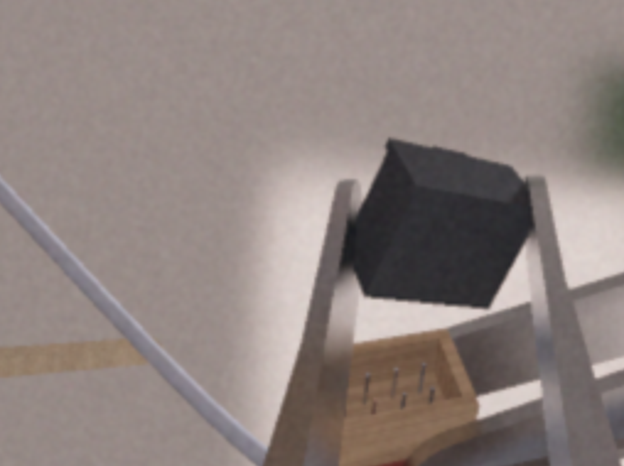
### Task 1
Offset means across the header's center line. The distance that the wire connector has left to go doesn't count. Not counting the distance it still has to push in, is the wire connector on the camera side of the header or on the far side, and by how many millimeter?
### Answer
On the far side, 1 mm.
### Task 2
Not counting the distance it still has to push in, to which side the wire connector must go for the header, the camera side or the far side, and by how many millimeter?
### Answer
To the camera side, 1 mm.
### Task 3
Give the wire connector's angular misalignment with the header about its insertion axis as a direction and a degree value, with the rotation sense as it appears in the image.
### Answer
anticlockwise 3 deg
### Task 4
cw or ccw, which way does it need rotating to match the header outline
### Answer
cw
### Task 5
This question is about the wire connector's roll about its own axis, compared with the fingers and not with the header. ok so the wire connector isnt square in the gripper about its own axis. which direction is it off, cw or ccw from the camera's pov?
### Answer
ccw
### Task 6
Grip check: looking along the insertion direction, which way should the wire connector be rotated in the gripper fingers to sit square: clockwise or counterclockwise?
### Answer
Clockwise
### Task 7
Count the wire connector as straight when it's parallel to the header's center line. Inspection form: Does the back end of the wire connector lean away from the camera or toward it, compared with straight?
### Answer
The back end leans 8° away from the camera.
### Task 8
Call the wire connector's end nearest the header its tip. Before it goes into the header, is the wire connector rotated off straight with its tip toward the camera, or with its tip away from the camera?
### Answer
It's rotated with its tip toward the camera.
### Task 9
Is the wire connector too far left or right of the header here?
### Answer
right
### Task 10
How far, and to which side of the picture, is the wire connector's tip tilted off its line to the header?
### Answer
17° to the left
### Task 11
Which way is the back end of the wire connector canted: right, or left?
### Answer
It's canted right.
